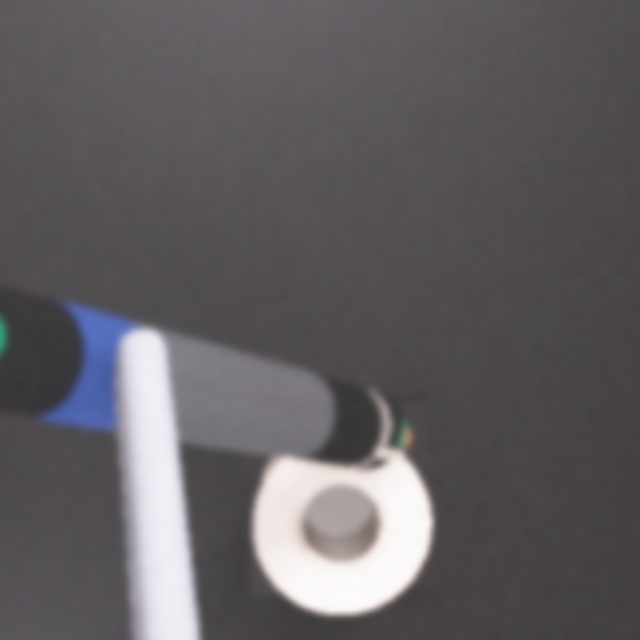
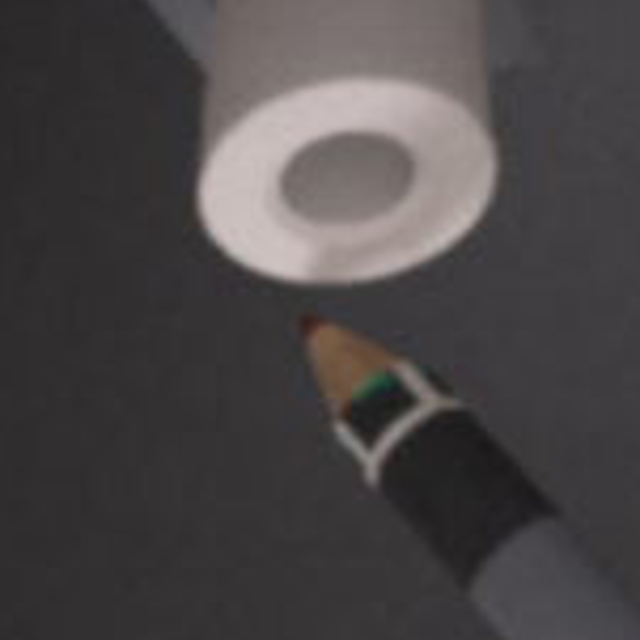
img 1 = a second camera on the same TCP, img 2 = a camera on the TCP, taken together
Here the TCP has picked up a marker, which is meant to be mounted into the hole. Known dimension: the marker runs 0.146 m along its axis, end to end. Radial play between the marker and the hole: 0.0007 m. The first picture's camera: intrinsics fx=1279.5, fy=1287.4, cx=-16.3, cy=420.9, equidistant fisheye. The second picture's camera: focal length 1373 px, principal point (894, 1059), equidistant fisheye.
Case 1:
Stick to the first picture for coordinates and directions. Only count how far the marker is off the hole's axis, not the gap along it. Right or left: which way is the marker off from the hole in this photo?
It's off to the right.
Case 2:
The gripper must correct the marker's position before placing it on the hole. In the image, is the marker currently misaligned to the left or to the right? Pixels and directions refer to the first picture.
To the right
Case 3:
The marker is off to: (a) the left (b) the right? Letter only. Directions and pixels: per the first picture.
b
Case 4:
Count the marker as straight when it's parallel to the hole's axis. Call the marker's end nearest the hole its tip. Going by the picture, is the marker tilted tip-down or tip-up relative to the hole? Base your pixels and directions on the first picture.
tip-down
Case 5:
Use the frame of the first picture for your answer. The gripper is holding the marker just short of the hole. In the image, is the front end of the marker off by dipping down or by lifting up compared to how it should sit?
down
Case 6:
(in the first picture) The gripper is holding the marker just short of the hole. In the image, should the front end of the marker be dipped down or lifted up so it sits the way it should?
up
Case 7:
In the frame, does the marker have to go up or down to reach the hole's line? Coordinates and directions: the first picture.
It has to go down in the frame.
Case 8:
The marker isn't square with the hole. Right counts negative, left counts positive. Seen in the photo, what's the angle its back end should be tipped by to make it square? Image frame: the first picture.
-28°
